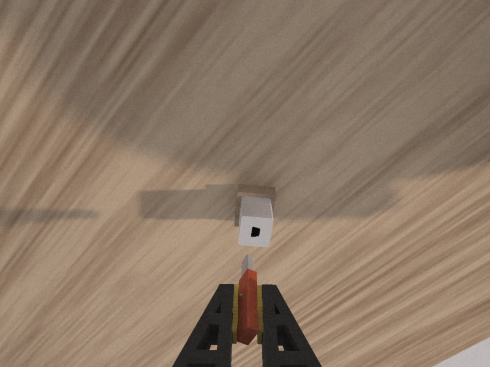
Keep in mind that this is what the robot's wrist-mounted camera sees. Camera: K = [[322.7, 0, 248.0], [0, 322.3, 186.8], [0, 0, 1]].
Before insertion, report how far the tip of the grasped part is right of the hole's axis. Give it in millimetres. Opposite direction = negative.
-2.9
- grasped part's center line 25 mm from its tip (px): (247, 323)
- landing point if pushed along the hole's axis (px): (247, 239)
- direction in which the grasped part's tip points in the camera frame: [0.00, -0.45, 0.89]
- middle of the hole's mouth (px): (255, 232)
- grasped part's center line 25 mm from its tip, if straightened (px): (248, 325)
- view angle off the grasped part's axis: 39.4°
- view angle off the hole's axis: 36.6°
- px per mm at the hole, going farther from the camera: 2.3

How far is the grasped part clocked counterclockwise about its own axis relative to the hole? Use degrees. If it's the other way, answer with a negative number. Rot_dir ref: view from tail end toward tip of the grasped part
-21.8

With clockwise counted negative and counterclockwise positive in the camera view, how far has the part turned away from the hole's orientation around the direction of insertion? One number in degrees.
-21.8°

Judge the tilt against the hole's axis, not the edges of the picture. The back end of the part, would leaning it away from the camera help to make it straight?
Yes

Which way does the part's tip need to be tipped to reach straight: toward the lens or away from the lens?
Toward the lens, by 1.9°.
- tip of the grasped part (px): (247, 259)

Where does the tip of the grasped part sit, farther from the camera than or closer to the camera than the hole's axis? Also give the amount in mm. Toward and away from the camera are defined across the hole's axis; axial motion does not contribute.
farther, 3.3 mm

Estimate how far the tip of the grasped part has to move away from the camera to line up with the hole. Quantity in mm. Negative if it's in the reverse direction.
-3.3
